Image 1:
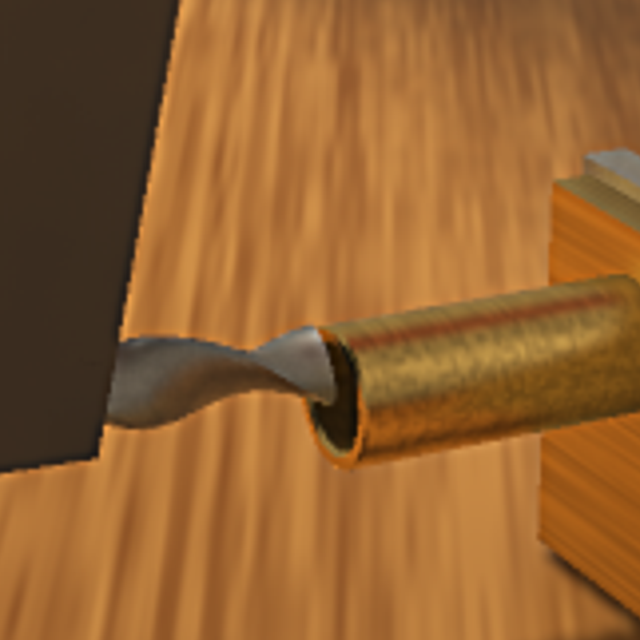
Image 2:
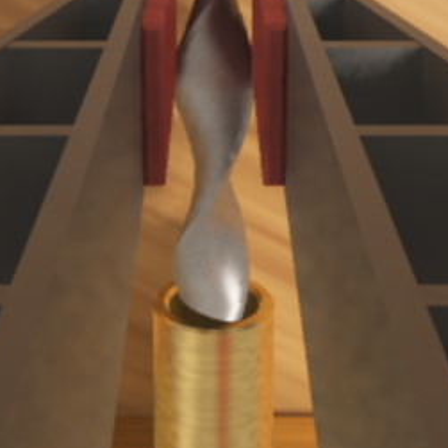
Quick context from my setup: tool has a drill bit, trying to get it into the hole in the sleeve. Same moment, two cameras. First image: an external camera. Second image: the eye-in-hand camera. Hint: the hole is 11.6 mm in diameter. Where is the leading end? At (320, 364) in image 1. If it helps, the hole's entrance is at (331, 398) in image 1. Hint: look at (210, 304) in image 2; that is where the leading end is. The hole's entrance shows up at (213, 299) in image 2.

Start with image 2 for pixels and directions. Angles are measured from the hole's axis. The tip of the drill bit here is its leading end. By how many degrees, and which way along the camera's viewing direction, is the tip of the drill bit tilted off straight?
4° away from the camera
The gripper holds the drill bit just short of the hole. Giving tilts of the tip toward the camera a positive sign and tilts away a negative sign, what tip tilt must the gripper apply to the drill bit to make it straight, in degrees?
+4°
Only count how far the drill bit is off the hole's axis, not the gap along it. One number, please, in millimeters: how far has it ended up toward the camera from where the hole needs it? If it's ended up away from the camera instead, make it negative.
+4 mm
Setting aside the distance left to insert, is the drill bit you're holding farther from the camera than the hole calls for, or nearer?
Nearer
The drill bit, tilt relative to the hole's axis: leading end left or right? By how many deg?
left, 1 degree
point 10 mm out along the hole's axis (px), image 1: (248, 414)
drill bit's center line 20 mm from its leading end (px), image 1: (149, 382)
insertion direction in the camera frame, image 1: [0.87, -0.07, 0.48]
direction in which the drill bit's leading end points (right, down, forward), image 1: [0.88, -0.01, 0.48]
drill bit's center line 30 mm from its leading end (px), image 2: (213, 76)
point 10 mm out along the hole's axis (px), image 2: (213, 227)
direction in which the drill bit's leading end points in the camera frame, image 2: [-0.01, 0.96, 0.29]
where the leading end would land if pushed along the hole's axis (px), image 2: (210, 317)
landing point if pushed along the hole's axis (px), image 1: (334, 361)
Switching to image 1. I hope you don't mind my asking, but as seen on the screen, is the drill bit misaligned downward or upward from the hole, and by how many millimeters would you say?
Upward, 4 mm
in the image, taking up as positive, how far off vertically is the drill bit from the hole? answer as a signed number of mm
+4 mm
